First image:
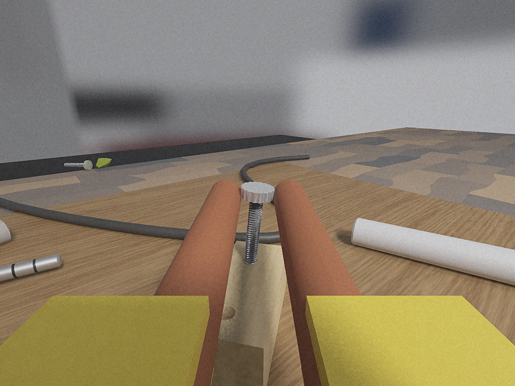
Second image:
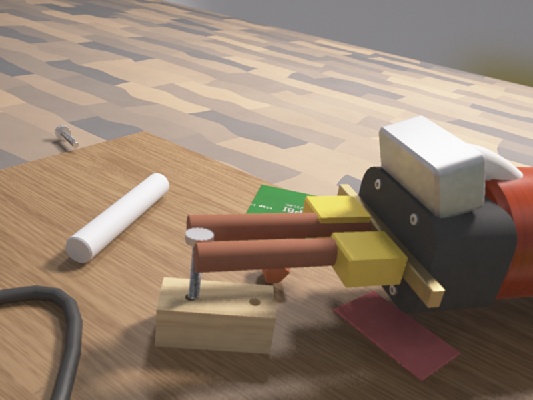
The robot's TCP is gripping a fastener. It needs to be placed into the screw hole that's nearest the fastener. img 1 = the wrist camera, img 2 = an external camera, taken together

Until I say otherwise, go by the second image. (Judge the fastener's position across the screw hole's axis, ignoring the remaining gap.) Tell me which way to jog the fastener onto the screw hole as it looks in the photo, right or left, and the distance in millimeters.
Left, 1.1 millimeters
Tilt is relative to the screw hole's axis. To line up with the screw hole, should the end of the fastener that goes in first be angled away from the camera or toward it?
away
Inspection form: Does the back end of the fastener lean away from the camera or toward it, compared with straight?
The back end leans 5.8° away from the camera.
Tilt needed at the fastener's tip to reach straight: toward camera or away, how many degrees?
Away, 5.8°
